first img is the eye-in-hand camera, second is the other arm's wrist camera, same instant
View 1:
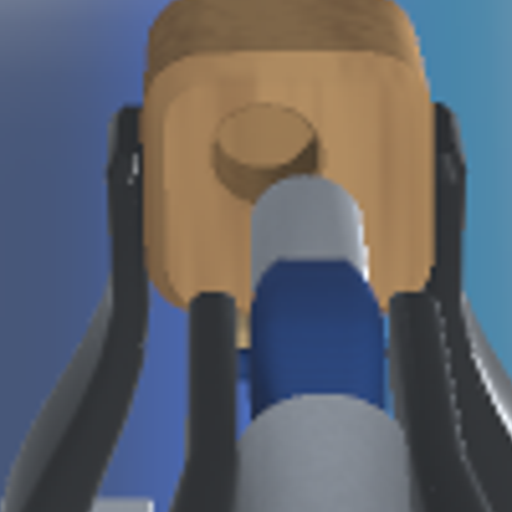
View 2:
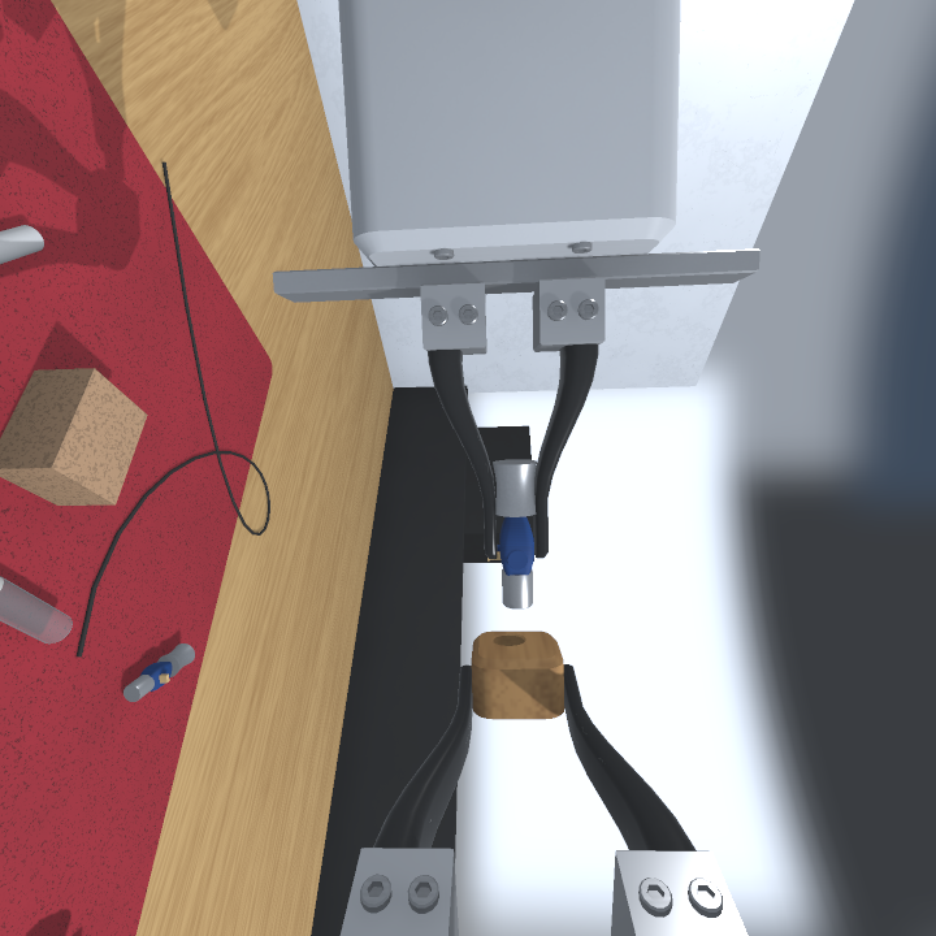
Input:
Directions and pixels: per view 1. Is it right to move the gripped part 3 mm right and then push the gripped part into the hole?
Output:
Not yet. That move goes the wrong way. Swing the gripped part's back end 6° closer to the camera, pivoting on its tip. Shift the gripped part 3 mm left. Then slide it straight in.

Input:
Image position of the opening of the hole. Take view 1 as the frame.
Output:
[265, 158]

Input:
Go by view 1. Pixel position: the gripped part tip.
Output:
[305, 221]

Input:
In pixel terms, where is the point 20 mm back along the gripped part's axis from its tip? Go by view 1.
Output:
[317, 387]

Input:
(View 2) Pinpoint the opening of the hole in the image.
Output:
[508, 639]

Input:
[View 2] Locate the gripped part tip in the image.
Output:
[517, 603]

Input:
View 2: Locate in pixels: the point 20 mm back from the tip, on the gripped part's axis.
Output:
[516, 539]

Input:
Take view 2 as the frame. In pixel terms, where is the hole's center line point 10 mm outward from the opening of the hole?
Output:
[507, 607]

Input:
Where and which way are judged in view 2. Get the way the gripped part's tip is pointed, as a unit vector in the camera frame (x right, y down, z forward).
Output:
[0.03, 0.99, 0.14]

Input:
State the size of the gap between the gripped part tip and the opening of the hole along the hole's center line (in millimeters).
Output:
11

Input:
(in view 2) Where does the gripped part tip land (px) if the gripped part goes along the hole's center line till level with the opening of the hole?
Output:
[518, 639]

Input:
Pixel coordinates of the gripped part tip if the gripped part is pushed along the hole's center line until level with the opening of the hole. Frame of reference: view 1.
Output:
[300, 157]
